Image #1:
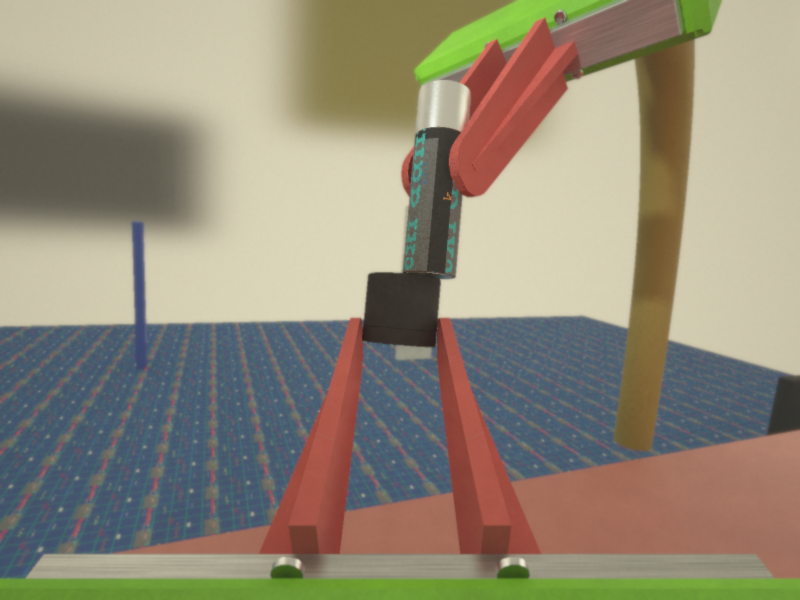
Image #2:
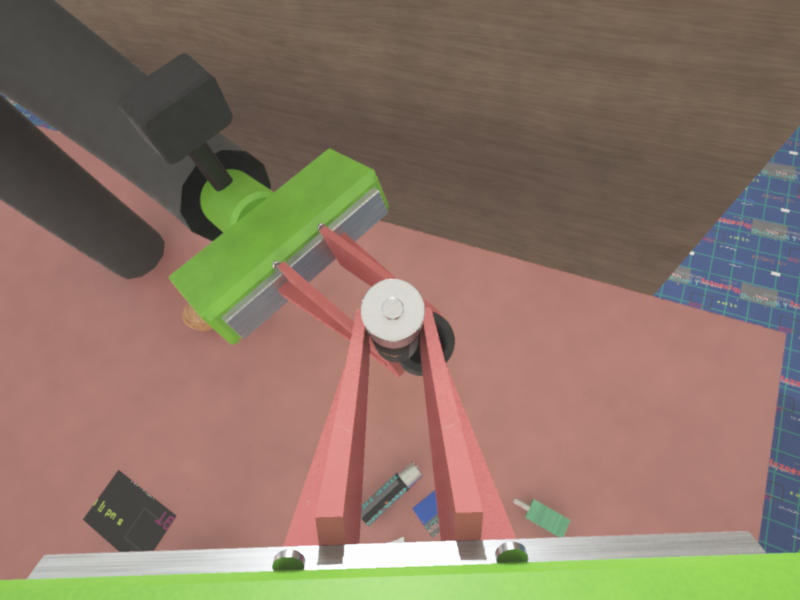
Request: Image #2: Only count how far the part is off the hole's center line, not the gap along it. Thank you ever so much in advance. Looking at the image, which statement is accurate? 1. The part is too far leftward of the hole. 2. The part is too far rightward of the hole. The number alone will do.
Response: 1
